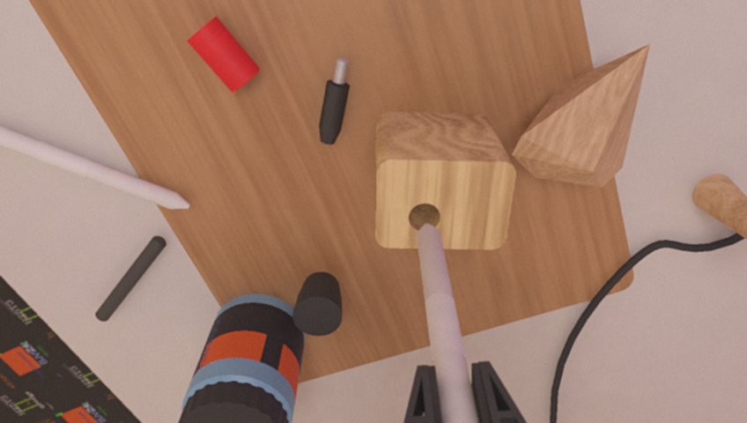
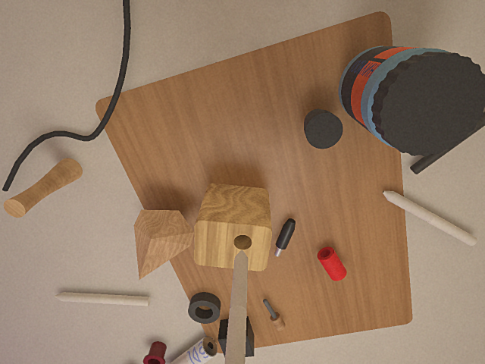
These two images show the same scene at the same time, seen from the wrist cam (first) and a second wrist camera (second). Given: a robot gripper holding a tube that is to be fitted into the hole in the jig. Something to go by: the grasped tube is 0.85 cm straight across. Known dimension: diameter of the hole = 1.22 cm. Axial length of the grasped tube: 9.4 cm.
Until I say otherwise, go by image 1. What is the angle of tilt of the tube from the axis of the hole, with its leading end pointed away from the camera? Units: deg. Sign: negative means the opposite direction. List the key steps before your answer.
If it were straight, the tube would be seen about 30° from end-on
It's seen about 30° from end-on
Its back end leans 30 - 30 = 0°
Final answer: 0
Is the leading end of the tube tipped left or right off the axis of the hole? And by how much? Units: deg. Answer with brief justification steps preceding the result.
Leading end at (426, 225)
50 mm back along its center line: (440, 310)
If it were straight, that would be at (440, 310)
The difference has a component of 0.0 px right
At about 3.46 px/mm, that's 0.0 / 3.46 = 0.0 mm
Its back end leans asin(0.0 / 50) = 0° that way
Final answer: 0°
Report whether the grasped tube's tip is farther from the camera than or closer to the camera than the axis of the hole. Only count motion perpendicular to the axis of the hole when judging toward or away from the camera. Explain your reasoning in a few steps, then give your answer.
Image 1: leading end at (426, 225), hole at (424, 217)
Image 2: leading end at (241, 251), hole at (242, 242)
Let g be the gap along the axis, d the offset away from image 1's camera, and s the offset to the right in image 1
s ≈ 0.4 mm
In image 1 it looks 3.1 mm out along the axis: 0.49 g + 0.87 d = 3.1
In image 2 it looks 5.7 mm out along the axis: 0.6 g - 0.79 d + 0.12 s = 5.7
Solving: g = 8.1 mm, d = -1.0 mm
Final answer: closer
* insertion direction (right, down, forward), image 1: [0.00, -0.47, 0.88]
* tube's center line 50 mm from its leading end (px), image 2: (237, 316)
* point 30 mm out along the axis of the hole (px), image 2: (240, 274)
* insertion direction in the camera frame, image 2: [0.04, -0.43, 0.90]
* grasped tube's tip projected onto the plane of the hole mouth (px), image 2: (242, 243)
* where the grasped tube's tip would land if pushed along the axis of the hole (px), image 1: (425, 215)
